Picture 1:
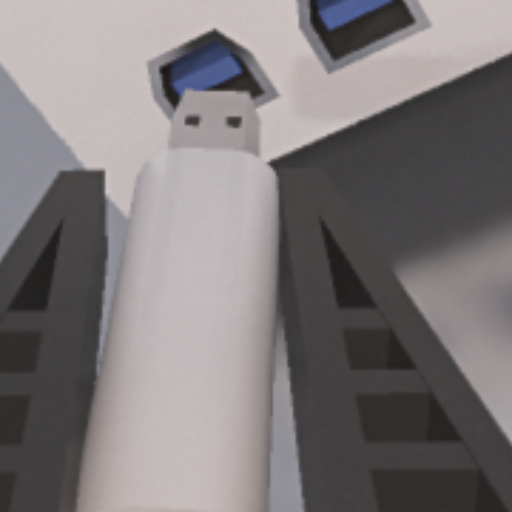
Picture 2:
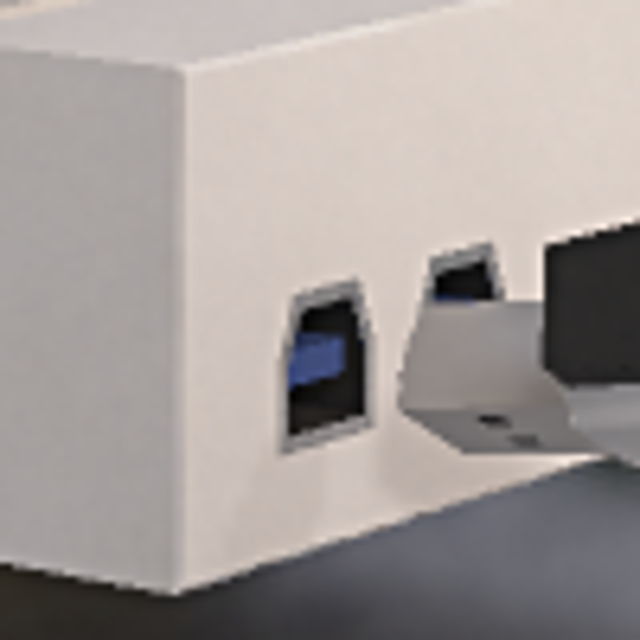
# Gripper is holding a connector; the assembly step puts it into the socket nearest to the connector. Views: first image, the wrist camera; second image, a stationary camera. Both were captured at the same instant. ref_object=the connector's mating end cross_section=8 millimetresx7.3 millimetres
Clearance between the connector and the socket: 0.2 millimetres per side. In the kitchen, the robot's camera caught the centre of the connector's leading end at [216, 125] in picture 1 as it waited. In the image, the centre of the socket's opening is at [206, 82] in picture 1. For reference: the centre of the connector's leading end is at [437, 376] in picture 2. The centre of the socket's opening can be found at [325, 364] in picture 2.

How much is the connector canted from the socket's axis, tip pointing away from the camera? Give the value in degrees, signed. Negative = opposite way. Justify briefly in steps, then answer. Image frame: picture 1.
If it were straight, the connector would be seen about 38° from end-on
It's seen about 30° from end-on
Its rear end leans 38 - 30 = 8° toward the camera, so its tip points away from the camera
So: 8
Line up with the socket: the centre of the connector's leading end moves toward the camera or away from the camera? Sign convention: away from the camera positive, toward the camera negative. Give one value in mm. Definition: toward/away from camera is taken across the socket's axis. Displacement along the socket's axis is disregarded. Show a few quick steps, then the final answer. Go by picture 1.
Picture 1: tip at [216, 125], socket at [206, 82]
Picture 2: tip at [437, 376], socket at [325, 364]
Let g be the gap along the axis, d the offset away from picture 1's camera, and s the offset to the right in picture 1
s ≈ 0.8 mm
In picture 1 it looks 3.8 mm out along the axis: 0.59 g + 0.81 d = 3.8
In picture 2 it looks 6.7 mm out along the axis: 0.85 g - 0.13 d + 0.51 s = 6.7
Solving: g = 7.3 mm, d = -0.6 mm
So: 0.6
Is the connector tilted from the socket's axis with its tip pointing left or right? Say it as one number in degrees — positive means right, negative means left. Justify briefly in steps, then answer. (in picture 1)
Tip at [216, 125]
30 mm back along its center line: [192, 328]
If it were straight, that would be at [223, 370]
The difference has a component of 29.5 px left
At about 13.47 px/mm, that's 29.5 / 13.47 = 2.2 mm
Its rear end leans asin(2.2 / 30) = 4° that way, so its tip points right
So: 4
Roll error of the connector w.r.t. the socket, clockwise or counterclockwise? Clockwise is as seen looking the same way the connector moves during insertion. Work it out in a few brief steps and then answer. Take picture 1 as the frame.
Across its tip, its midline runs from [172, 124] to [260, 127]
Matched to the socket, that would run from [178, 143] to [255, 107]
So it's rolled about 30° clockwise
So: Clockwise
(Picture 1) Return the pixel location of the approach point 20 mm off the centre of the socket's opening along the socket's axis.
[209, 223]
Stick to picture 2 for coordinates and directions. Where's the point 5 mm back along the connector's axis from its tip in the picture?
[508, 374]
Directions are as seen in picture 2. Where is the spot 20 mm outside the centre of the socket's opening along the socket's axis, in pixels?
[614, 408]
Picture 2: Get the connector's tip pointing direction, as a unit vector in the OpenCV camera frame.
[-0.69, 0.11, 0.71]
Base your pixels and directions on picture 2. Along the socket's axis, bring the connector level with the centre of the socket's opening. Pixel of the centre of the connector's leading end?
[334, 361]
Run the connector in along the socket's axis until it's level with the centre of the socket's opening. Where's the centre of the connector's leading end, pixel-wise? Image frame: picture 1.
[215, 78]
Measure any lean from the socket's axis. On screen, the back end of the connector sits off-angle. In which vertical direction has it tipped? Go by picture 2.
Up
